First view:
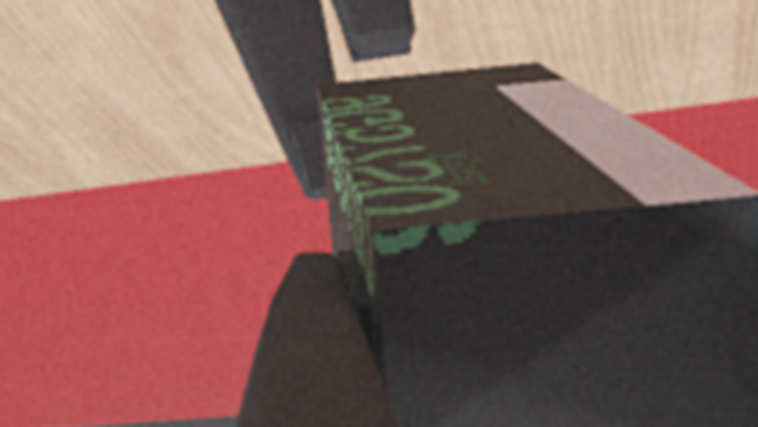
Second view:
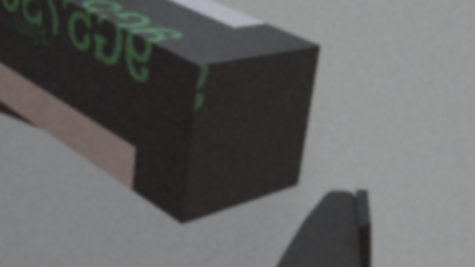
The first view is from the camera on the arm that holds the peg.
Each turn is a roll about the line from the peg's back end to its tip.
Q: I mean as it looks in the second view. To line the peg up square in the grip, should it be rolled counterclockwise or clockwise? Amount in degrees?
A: 5.6 deg counterclockwise
